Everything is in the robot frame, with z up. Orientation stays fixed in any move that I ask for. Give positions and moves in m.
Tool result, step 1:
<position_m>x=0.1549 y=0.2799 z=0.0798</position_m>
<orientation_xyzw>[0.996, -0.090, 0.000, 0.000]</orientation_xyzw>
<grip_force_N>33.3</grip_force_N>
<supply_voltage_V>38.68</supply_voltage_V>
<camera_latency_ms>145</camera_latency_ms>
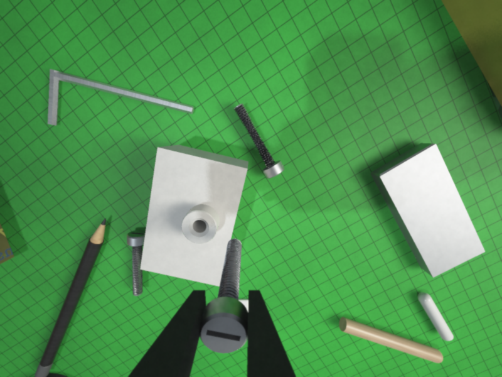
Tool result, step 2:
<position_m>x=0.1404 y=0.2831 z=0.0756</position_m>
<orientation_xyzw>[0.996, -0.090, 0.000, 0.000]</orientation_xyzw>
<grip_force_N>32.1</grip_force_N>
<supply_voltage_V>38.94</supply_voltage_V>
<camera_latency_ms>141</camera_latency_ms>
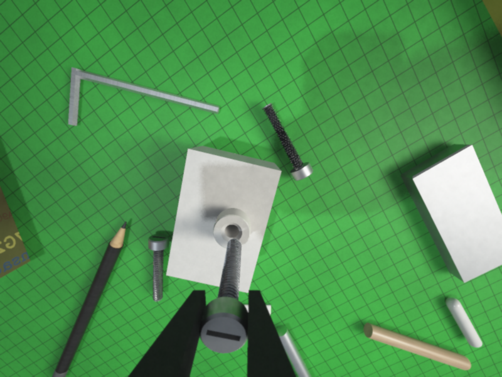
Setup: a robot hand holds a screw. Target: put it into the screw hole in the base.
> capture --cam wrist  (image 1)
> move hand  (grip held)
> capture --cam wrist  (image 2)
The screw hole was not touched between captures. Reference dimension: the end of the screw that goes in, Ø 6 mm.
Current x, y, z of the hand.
x=0.1404 y=0.2831 z=0.0756
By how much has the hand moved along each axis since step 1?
x=-0.0145 y=0.0032 z=-0.0042
